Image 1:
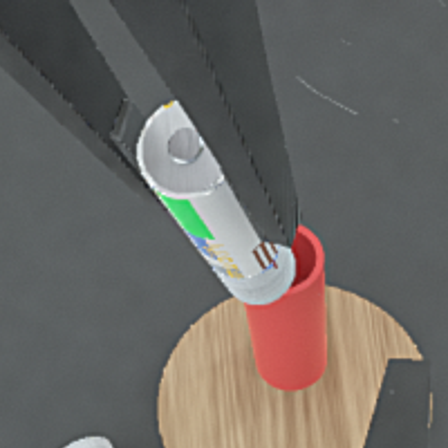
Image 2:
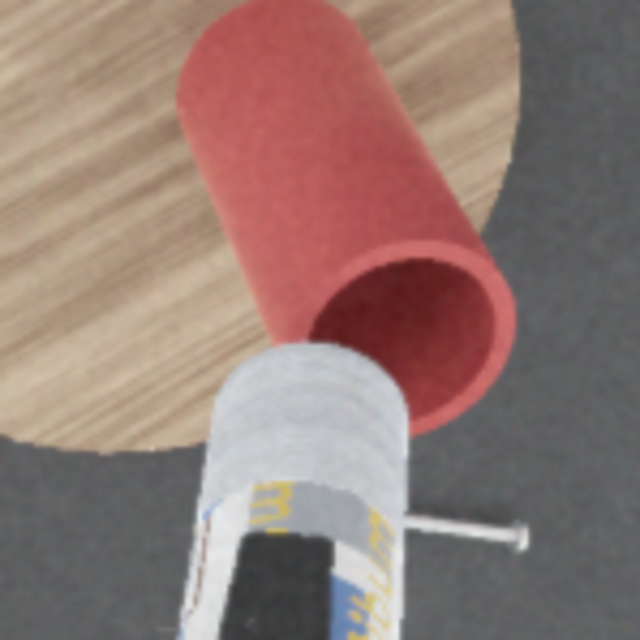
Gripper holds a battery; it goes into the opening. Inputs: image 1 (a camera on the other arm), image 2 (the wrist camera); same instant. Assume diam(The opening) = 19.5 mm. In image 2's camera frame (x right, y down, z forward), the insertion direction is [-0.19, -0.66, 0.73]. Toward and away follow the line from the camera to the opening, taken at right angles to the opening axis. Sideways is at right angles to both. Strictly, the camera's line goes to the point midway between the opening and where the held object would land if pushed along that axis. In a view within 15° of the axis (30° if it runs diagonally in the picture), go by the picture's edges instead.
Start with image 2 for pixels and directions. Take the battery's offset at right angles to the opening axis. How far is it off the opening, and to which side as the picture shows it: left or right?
10.9 mm to the left
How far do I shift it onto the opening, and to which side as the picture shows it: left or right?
10.9 mm to the right
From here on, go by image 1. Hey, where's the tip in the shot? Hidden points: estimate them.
[259, 269]
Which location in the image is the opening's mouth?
[280, 258]
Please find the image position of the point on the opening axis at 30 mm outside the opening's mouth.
[271, 180]
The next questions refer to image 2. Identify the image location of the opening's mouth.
[400, 343]
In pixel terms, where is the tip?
[310, 421]
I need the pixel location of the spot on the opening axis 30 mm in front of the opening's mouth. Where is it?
[493, 532]
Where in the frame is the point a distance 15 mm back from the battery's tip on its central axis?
[300, 521]
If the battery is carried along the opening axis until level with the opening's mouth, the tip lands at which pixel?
[283, 357]
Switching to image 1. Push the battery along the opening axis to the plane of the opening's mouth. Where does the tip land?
[263, 293]
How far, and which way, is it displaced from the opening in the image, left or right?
5.7 mm left
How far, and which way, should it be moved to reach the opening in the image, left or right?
5.7 mm right
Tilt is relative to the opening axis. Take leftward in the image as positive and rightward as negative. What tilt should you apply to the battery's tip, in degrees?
8.2°
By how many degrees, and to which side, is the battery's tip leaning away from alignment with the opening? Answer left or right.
8.2 degrees, right
